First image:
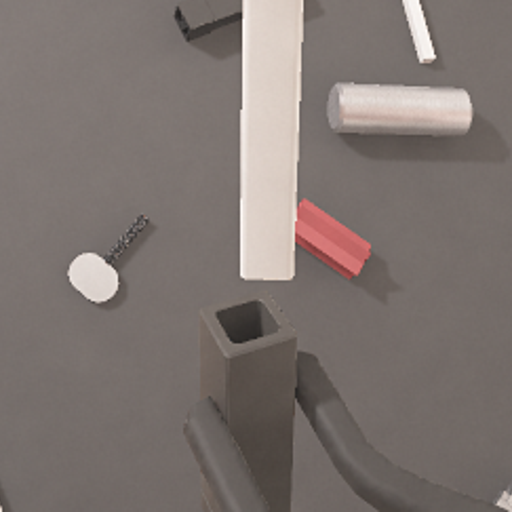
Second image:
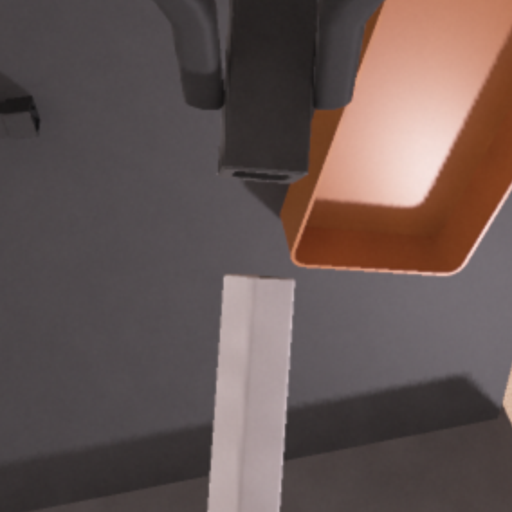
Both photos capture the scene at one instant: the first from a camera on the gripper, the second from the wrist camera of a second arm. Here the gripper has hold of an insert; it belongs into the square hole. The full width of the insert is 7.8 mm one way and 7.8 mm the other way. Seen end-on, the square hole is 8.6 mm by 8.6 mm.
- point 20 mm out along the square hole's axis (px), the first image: (249, 212)

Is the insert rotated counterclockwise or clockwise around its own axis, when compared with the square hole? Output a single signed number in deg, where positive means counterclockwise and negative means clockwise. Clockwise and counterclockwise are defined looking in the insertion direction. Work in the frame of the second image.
-26
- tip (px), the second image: (259, 276)
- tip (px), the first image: (266, 264)
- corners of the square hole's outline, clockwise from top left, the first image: (213, 311), (260, 297), (282, 329), (233, 345)
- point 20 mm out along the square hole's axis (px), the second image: (252, 308)

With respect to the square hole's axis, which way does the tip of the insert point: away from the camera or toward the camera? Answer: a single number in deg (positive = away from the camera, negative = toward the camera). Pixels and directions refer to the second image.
0
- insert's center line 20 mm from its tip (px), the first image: (269, 143)
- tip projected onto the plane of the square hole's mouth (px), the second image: (265, 171)
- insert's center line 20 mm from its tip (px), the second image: (249, 418)
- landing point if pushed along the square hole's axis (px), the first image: (265, 346)
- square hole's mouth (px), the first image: (247, 320)
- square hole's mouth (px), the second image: (260, 176)

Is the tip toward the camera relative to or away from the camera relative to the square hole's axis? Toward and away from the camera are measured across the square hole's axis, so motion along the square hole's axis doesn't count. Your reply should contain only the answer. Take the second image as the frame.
toward

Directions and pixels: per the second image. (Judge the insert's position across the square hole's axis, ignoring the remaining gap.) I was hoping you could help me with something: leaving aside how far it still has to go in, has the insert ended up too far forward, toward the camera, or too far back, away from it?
forward
